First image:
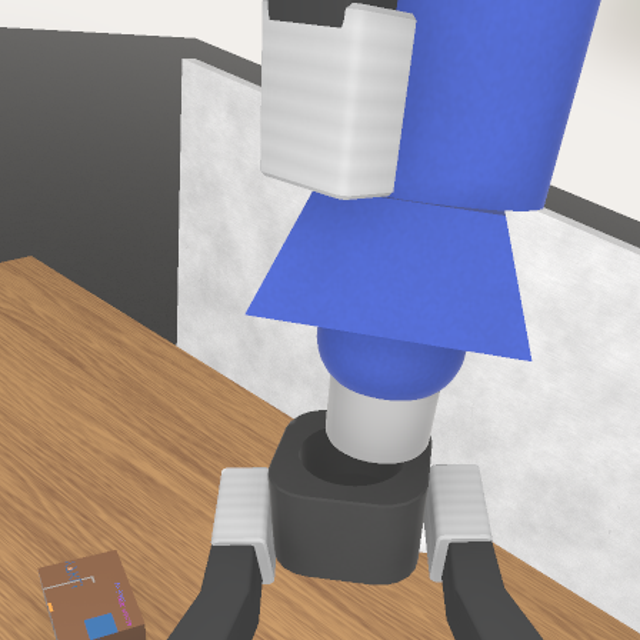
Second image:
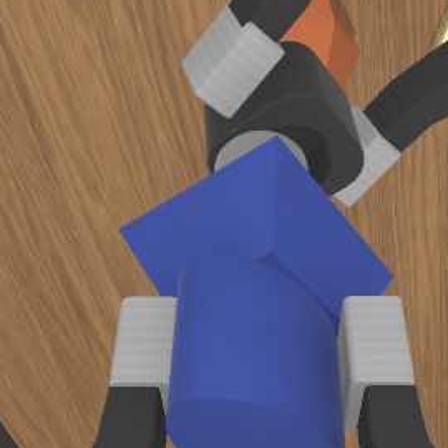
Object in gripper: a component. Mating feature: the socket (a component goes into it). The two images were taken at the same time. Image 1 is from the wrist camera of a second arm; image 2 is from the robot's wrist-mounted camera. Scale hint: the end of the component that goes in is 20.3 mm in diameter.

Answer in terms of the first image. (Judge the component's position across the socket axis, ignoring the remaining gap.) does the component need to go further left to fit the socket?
yes
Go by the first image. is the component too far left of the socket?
no
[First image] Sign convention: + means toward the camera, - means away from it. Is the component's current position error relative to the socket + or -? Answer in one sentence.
The error is -.
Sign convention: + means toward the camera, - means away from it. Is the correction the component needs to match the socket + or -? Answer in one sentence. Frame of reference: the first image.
The correction is +.
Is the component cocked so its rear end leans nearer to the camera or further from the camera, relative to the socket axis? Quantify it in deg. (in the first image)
3 degrees further
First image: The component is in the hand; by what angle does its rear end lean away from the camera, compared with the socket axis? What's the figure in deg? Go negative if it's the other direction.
3
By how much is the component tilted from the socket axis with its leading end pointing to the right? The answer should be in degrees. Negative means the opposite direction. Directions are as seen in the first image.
-5
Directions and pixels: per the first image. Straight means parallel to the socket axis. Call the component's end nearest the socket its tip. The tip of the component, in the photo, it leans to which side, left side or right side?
left
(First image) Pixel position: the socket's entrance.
(353, 452)
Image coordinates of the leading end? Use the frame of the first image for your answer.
(376, 436)
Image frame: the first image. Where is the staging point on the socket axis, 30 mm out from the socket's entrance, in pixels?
(358, 296)
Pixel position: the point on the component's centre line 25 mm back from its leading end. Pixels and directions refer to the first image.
(396, 308)
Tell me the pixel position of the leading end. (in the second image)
(261, 167)
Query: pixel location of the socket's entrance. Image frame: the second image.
(287, 164)
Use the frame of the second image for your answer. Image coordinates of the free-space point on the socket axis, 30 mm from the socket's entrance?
(305, 263)
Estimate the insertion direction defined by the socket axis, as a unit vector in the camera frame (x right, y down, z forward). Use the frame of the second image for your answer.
[-0.10, -0.80, 0.59]
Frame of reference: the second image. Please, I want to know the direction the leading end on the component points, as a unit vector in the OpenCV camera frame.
[0.00, -0.79, 0.61]
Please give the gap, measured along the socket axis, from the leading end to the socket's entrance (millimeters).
1
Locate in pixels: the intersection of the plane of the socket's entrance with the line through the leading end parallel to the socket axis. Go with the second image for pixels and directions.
(260, 163)
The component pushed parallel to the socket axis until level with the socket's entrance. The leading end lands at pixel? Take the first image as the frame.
(376, 441)
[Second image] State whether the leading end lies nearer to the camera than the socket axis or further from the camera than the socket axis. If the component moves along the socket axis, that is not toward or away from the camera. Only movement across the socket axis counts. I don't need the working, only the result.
Nearer
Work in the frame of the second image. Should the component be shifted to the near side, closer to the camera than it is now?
No
